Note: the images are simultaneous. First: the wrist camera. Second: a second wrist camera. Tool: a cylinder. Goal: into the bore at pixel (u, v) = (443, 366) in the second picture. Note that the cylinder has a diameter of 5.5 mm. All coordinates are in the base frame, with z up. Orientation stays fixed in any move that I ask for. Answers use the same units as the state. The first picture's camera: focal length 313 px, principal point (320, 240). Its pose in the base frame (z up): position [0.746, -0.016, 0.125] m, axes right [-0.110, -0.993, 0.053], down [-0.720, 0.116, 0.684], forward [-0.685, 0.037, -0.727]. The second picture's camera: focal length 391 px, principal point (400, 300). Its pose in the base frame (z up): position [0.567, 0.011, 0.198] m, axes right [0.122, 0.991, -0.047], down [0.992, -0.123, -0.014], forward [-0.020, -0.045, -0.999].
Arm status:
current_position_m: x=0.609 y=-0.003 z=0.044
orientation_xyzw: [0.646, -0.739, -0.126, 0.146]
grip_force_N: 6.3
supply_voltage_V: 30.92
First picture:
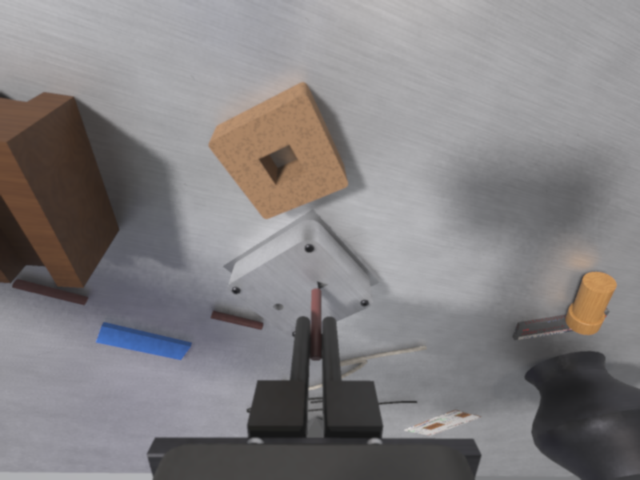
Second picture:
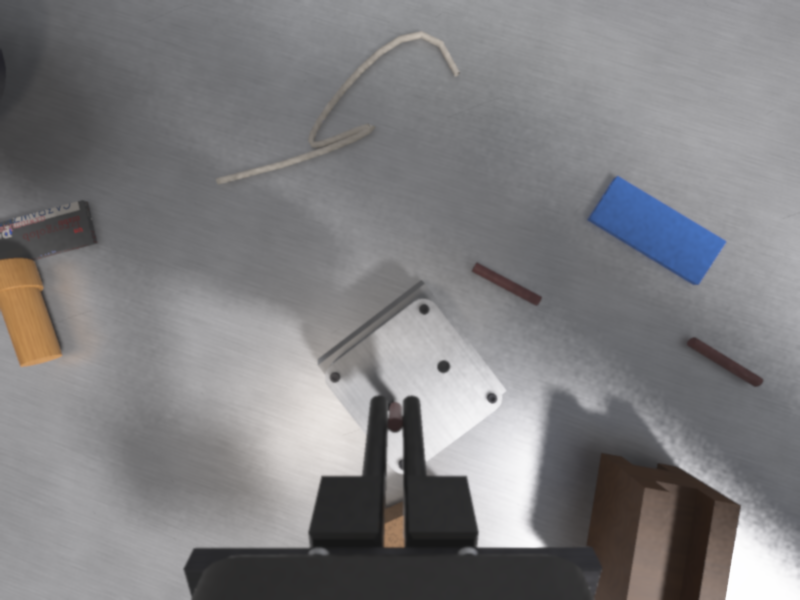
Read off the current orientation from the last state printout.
[0.646, -0.739, -0.126, 0.146]

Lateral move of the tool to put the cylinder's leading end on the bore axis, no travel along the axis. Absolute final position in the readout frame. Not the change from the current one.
x=0.594 y=0.021 z=0.044

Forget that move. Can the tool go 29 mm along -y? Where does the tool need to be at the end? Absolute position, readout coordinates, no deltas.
x=0.609 y=-0.032 z=0.044
